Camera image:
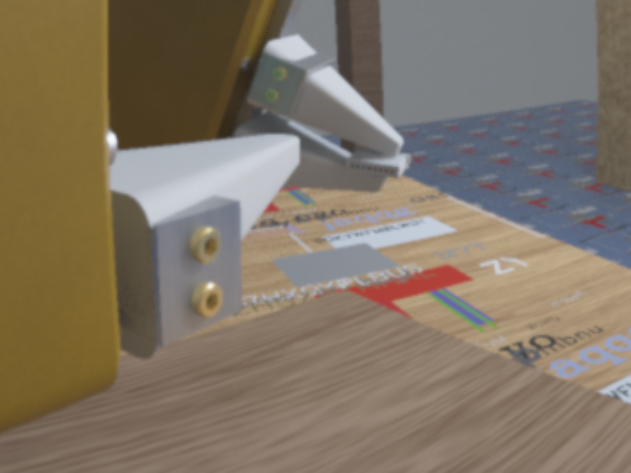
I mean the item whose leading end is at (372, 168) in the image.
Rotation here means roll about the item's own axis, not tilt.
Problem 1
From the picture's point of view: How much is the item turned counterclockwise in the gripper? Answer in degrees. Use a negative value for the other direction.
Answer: 17

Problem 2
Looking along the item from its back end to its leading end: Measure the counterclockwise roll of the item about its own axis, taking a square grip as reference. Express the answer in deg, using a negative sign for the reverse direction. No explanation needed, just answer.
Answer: -17
